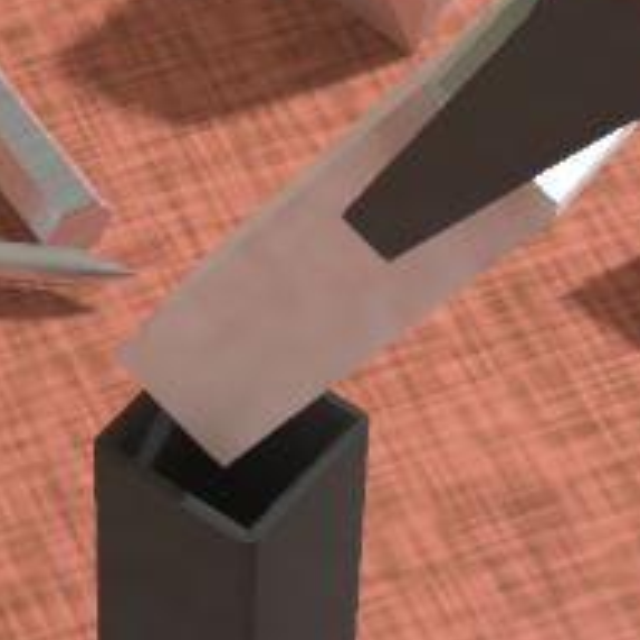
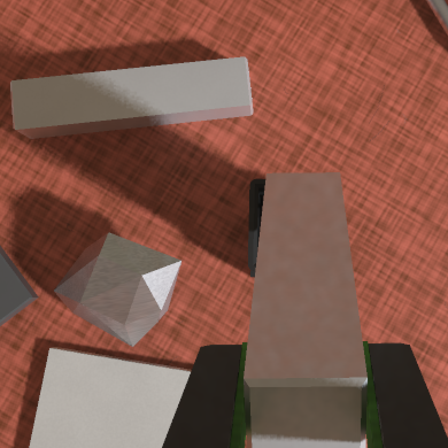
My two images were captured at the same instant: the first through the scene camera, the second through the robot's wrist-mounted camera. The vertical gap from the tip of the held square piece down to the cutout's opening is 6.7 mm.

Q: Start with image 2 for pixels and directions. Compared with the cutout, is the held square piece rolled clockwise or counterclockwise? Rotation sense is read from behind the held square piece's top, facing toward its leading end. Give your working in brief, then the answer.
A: Across its leading end, its midline runs from (271, 205) to (336, 204)
Matched to the cutout, that would run from (271, 204) to (336, 205)
So it's rolled about 2° counterclockwise
So: Counterclockwise
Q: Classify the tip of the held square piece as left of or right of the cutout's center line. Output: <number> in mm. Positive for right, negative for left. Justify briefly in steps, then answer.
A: Leading end at (303, 205), cutout at (294, 225)
Gap along the axis ≈ 6.7 mm
Pushed straight in, it lands at (302, 207)
Its miss has a component of 7.6 px right
Scale that way ≈ 4.16 px/mm
Offset = 7.6 / 4.16 = 1.8 mm
So: 1.8
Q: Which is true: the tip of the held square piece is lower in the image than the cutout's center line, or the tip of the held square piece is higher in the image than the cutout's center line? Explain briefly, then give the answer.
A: Leading end at (303, 205), cutout at (294, 225)
Gap along the axis ≈ 6.7 mm
Pushed straight in, it lands at (302, 207)
Its miss has a component of 17.4 px up in the image
Scale that way ≈ 4.15 px/mm
Offset = 17.4 / 4.15 = 4.2 mm
So: Higher
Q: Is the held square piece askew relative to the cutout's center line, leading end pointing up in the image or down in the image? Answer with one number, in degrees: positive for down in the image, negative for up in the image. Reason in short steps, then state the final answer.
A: Leading end at (303, 205)
50 mm back along its center line: (304, 319)
If it were straight, that would be at (314, 177)
The difference has a component of 140.8 px down in the image
At about 5.86 px/mm, that's 140.8 / 5.86 = 24.0 mm
Its top leans asin(24.0 / 50) = 29° that way, so its leading end points up in the image
So: -29
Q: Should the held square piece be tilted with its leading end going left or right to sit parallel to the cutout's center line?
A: Left
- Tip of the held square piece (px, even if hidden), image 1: (211, 362)
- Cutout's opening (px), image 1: (231, 431)
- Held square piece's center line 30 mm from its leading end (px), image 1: (323, 270)
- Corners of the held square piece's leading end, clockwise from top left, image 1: (203, 268), (303, 366), (220, 459), (118, 359)
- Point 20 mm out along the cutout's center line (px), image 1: (234, 311)
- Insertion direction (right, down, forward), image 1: [0.04, 0.63, 0.78]
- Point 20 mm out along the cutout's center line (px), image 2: (297, 218)
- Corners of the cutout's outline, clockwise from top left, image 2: (258, 187), (332, 188), (331, 263), (256, 262)
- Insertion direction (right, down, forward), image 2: [-0.03, 0.12, 0.99]
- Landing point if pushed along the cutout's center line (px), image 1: (210, 401)
